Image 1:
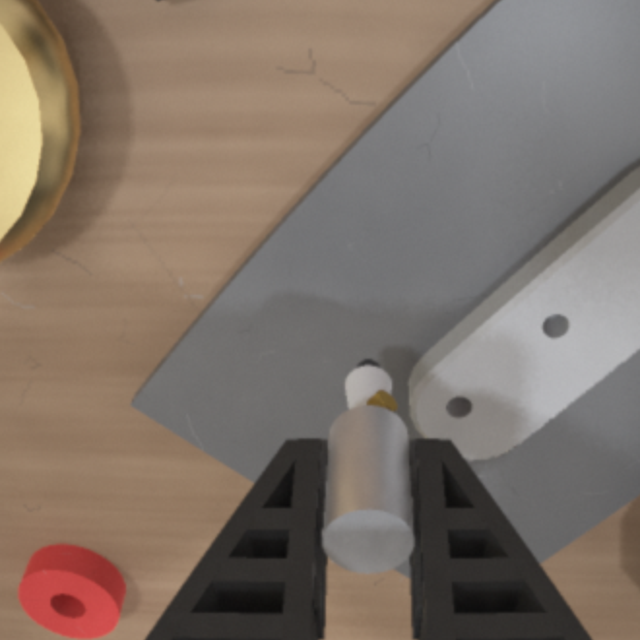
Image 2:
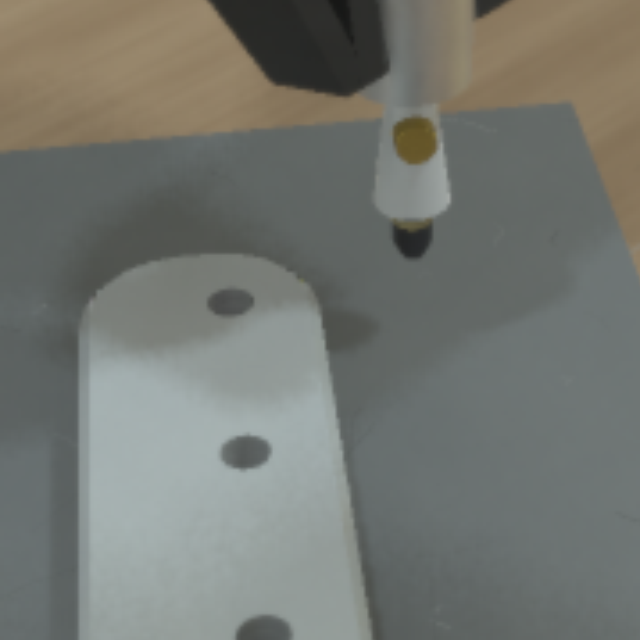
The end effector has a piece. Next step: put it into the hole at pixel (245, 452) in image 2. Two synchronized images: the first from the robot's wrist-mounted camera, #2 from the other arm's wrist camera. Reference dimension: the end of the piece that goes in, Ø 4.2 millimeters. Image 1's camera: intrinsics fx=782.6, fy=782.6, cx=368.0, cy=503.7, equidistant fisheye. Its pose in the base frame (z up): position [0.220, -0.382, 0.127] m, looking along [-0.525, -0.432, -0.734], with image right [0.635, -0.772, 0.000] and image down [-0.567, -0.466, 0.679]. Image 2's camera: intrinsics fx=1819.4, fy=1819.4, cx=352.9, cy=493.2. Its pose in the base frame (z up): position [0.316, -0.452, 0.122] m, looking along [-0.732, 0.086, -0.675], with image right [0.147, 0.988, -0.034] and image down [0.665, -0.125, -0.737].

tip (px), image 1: (368, 364)
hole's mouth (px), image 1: (555, 326)
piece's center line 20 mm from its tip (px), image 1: (368, 435)
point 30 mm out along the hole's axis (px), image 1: (595, 433)
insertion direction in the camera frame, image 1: [0.00, -0.68, 0.73]
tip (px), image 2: (412, 253)
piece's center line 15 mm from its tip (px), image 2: (410, 125)
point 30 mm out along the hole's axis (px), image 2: (217, 172)
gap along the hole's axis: 1.7 mm
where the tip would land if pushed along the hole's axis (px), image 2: (413, 266)
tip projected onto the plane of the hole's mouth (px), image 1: (368, 358)
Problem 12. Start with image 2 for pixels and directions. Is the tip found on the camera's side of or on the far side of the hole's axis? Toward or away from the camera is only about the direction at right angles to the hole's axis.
far side
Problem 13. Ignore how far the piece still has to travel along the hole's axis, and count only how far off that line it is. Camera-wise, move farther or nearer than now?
Nearer
